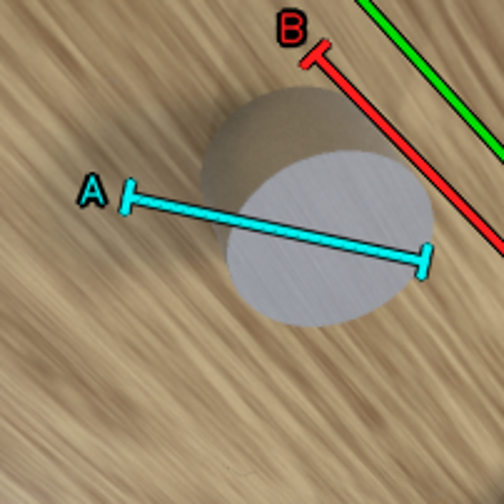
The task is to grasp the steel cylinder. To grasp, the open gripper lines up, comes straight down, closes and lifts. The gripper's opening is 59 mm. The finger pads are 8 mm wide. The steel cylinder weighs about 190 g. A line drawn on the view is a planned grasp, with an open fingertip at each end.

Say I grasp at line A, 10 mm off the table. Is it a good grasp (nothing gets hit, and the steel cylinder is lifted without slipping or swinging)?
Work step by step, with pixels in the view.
Open fingertips: (127, 197) and (424, 261)
Way in: clear.
The fingers overlap it by 18 mm from their tips.
Width at the pads: 31 mm
Once gripped, the pads press on it about 15° from head-on.
Weight: about 190 g
Center of mass: (307, 204), 8 mm horizontally from the middle of where it's gripped
The pads can hold that.
Answer: Yes
